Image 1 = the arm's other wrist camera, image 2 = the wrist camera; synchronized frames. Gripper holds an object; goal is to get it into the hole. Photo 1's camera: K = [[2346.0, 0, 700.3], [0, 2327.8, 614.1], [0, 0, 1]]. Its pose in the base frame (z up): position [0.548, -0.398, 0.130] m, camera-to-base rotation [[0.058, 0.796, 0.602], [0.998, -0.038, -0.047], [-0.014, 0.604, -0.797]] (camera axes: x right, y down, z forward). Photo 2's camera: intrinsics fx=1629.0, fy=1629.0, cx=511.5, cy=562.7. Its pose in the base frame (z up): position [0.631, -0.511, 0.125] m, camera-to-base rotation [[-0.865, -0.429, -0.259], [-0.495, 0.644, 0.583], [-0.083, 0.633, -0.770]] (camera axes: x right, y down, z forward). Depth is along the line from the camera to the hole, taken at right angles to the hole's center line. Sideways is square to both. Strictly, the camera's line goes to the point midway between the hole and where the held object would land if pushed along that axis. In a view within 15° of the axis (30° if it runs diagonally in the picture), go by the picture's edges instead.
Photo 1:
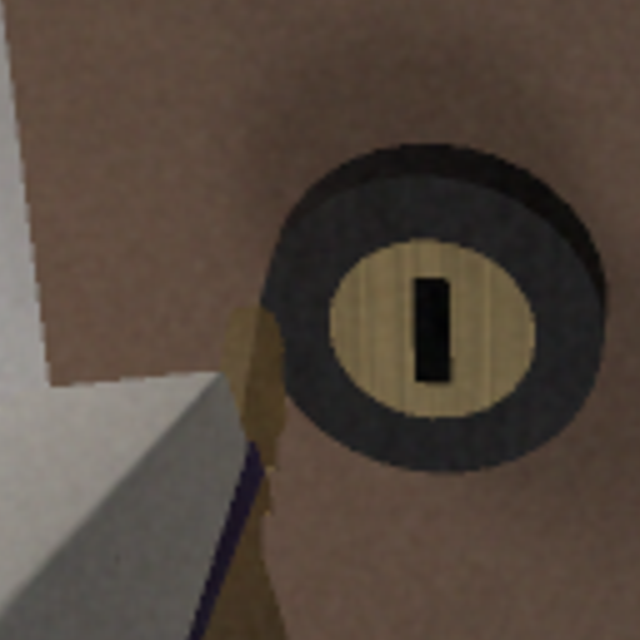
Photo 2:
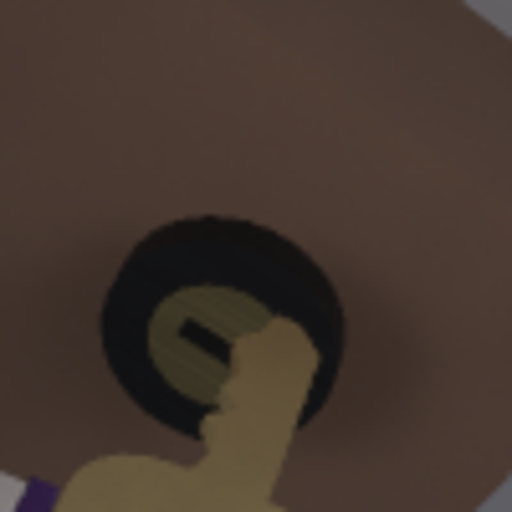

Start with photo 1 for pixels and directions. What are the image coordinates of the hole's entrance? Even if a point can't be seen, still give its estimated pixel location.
x=432, y=331
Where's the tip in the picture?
x=264, y=333
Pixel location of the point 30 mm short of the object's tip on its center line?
x=218, y=623
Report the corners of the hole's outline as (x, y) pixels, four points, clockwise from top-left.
x=412, y=276, x=451, y=279, x=451, y=384, x=414, y=382
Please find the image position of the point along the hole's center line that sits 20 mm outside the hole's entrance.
x=396, y=504
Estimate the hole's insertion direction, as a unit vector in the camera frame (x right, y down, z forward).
[0.01, -0.60, 0.80]
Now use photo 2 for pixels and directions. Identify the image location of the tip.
x=284, y=327
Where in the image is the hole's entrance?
x=219, y=348
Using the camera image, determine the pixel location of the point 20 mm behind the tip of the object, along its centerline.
x=227, y=474
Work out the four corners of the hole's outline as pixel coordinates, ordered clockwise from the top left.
x=188, y=315, x=261, y=362, x=248, y=379, x=175, y=333
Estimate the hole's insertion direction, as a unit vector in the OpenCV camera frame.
[0.08, -0.63, 0.77]
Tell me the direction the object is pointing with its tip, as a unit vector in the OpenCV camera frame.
[0.13, -0.68, 0.72]
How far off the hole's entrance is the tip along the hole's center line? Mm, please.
6 mm
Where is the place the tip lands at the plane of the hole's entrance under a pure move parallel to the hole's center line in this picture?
x=297, y=293
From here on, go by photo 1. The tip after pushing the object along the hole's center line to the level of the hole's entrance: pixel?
x=280, y=286
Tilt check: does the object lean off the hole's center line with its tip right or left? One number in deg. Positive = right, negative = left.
-4
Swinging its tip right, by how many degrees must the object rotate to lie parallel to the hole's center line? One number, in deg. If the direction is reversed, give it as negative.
4
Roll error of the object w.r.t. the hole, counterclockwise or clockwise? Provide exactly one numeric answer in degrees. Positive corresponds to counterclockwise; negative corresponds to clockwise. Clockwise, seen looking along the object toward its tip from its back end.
12
